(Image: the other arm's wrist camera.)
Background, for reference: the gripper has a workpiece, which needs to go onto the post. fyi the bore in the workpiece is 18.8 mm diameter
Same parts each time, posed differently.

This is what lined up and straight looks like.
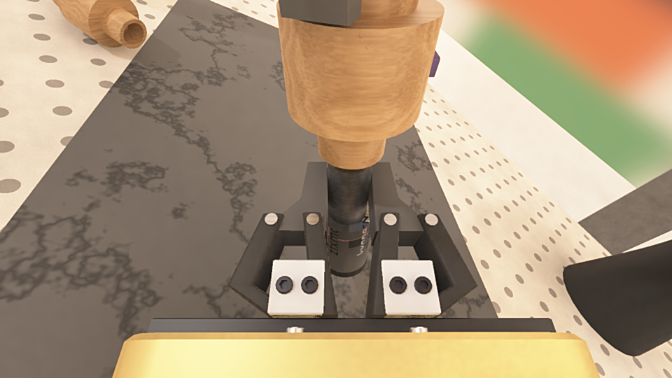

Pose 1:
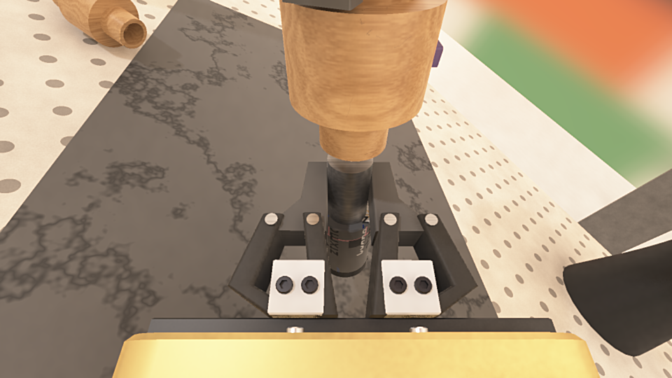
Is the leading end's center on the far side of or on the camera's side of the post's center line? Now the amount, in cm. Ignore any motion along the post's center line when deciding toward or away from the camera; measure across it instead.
far side, 0.2 cm
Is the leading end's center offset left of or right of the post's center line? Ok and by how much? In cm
right, 0.1 cm
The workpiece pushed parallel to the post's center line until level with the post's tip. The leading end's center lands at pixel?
[351, 155]
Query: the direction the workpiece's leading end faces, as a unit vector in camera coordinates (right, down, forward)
[-0.01, 0.71, 0.71]
